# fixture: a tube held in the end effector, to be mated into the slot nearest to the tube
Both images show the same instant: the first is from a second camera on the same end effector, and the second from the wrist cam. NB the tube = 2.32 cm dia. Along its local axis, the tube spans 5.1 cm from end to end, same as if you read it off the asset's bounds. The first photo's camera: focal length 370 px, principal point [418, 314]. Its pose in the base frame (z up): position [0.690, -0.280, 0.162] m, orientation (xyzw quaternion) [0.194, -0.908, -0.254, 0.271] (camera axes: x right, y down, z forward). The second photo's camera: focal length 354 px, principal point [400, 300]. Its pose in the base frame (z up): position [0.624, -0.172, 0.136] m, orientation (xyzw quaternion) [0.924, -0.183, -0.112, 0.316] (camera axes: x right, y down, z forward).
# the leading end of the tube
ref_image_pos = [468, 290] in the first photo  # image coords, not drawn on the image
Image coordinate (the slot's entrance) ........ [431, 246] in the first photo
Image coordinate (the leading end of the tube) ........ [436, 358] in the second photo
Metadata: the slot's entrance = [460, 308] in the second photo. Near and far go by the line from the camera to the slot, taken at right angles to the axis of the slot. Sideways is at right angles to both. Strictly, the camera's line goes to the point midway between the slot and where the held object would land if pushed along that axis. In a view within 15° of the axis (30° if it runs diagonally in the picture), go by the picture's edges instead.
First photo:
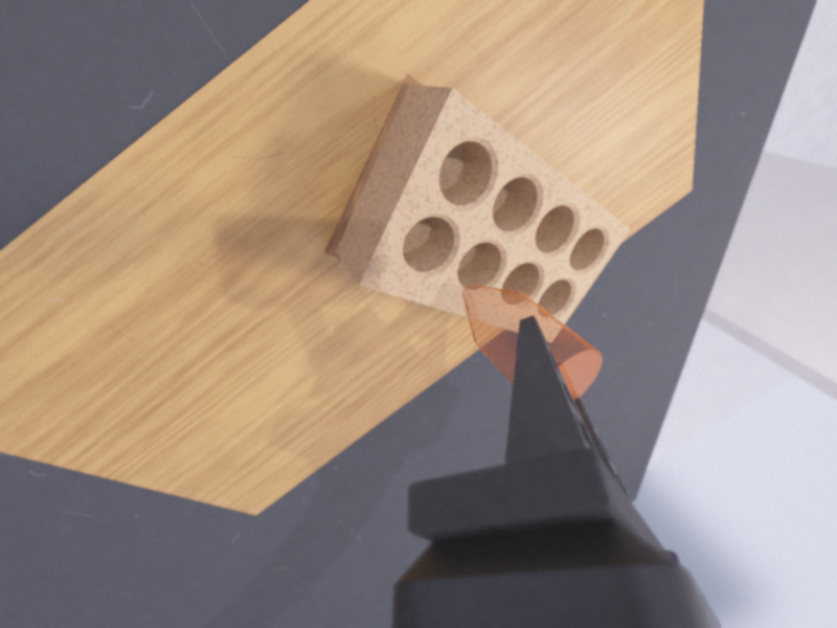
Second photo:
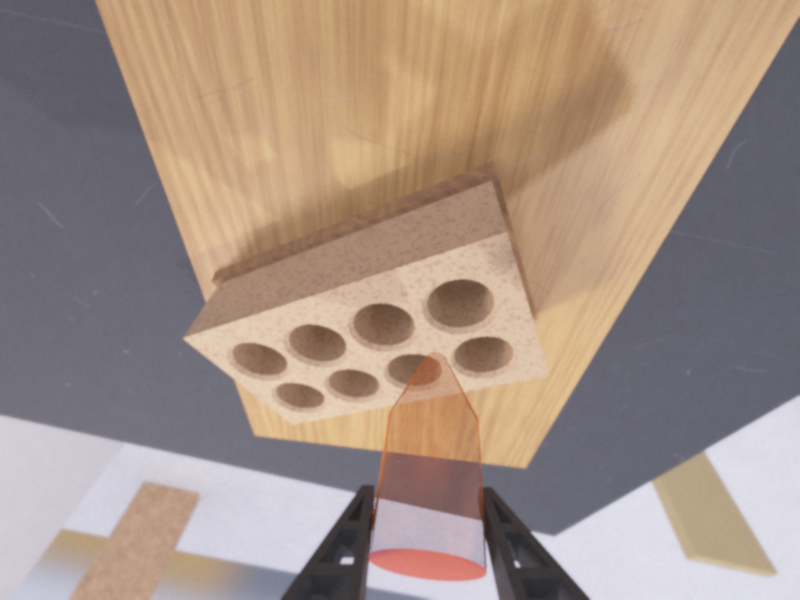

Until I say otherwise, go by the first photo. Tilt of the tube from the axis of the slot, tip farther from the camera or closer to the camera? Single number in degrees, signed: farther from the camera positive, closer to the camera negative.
-3
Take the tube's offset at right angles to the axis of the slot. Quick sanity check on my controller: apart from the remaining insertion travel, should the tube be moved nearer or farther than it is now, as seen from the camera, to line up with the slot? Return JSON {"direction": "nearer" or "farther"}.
{"direction": "nearer"}
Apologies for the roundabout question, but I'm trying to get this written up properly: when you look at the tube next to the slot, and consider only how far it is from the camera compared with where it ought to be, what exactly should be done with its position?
Move it closer to the camera
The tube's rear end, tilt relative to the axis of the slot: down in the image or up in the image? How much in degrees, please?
1° down
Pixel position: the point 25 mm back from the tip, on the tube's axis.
[510, 328]
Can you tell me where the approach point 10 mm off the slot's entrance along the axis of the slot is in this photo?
[442, 256]
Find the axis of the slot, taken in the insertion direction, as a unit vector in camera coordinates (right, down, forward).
[-0.43, -0.50, 0.75]
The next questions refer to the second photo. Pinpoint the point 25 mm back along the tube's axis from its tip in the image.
[432, 437]
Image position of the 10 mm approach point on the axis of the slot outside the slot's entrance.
[462, 329]
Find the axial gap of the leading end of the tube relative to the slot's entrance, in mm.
24
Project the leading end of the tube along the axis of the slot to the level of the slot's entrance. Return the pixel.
[434, 302]
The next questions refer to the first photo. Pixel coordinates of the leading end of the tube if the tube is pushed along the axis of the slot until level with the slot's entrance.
[438, 264]
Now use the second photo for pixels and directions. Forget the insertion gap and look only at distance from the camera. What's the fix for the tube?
Move it away from the camera.
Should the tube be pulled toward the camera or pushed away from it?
pushed
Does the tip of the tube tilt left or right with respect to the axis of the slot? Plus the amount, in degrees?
3° right
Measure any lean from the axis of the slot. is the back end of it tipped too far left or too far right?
left
